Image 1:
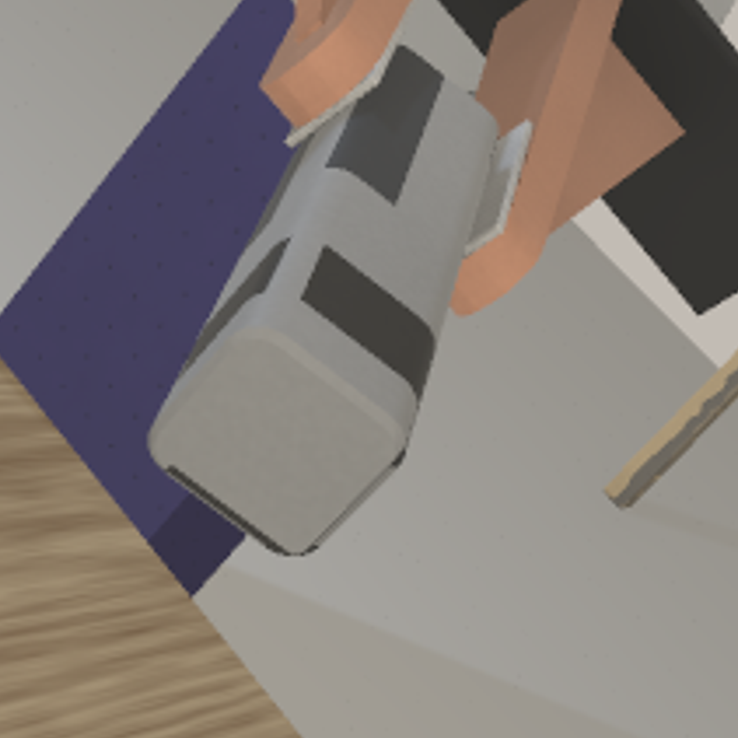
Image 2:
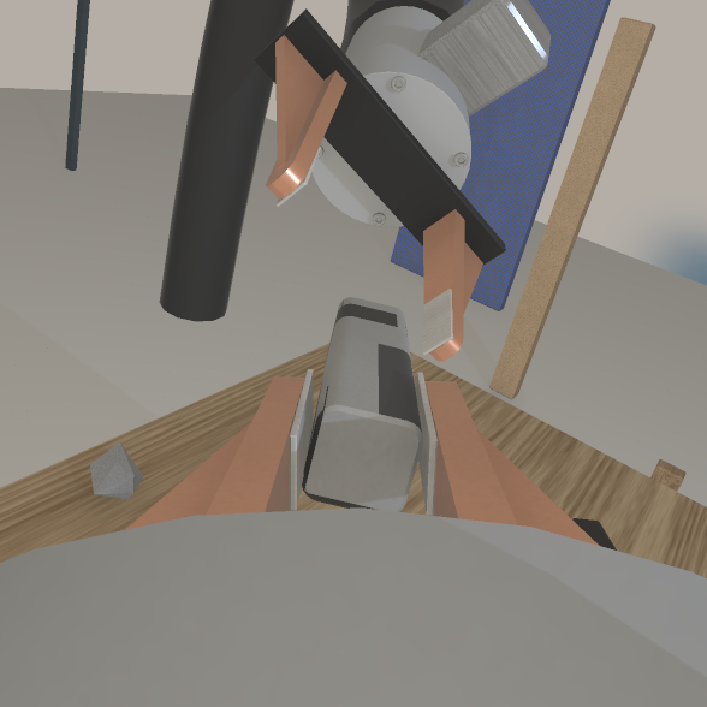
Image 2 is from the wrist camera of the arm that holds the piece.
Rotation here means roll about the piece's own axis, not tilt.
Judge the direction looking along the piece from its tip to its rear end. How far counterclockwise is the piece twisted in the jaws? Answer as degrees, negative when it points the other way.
12
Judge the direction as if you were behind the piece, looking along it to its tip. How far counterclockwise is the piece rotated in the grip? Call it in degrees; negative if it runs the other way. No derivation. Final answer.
-12
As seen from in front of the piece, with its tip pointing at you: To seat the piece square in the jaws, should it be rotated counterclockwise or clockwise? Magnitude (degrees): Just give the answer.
clockwise, 12°
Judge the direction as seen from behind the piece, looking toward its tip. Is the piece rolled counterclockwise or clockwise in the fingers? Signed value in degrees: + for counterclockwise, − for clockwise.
-12
